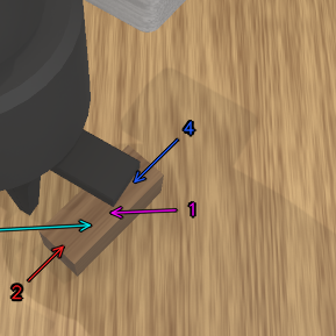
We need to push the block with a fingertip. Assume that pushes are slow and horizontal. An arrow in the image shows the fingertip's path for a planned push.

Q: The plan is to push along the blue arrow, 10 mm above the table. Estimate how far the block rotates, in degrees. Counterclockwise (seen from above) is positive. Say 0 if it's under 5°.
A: 0
